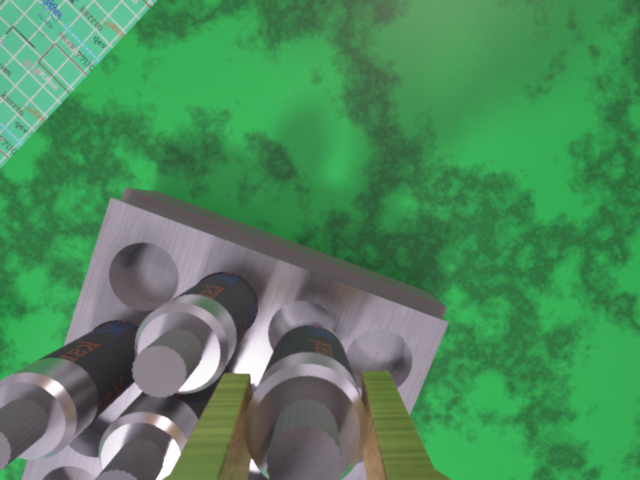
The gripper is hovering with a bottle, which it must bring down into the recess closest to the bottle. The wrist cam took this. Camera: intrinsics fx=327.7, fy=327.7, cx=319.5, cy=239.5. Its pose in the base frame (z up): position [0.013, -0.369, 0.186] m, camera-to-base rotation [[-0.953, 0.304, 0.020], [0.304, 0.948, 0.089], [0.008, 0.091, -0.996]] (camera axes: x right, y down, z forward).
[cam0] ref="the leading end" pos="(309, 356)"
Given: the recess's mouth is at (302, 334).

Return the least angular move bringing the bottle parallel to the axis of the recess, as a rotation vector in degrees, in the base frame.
[-9, 3, 0]

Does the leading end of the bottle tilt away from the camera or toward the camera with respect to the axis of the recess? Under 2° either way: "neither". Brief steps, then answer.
If it were straight, the bottle would be seen about 25° from end-on
It's seen about 15° from end-on
Its back end leans 25 - 15 = 10° toward the camera, so its leading end points away from the camera
Answer: away

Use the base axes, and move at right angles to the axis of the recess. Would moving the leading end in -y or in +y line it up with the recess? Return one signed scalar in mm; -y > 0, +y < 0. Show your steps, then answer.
Move right ≈ -4.0 mm, along [-0.92, 0.39, 0.00]
Move away from the camera ≈ -4.0 mm, along [0.39, 0.92, 0.00]
y: -4.0 × 0.39 + -4.0 × 0.92 = -5.2 mm
Answer: 5.2

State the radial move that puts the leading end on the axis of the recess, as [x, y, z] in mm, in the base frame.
[2.1, -5.2, 0.0]

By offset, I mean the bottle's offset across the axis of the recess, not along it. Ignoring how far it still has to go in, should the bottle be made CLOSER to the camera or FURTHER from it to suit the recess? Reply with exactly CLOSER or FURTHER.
CLOSER

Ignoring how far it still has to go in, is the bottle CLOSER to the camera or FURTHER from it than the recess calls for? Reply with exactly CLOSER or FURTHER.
FURTHER

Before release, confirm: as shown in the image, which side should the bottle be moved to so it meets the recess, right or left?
Left

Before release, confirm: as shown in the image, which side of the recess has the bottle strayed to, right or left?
Right

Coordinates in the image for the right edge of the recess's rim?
(335, 336)

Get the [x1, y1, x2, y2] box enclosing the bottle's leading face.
[279, 325, 339, 387]

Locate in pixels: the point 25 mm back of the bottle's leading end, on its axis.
(308, 377)

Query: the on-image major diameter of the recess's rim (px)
68

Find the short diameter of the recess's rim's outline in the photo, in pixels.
65

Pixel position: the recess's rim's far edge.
(299, 366)

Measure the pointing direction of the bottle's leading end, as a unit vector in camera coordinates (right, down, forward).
[-0.02, 0.07, 1.00]

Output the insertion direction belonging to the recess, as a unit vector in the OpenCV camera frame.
[-0.01, -0.09, 1.00]

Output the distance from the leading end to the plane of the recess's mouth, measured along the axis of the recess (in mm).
12.8

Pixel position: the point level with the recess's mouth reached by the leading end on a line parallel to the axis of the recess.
(310, 343)

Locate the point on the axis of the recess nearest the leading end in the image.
(300, 346)
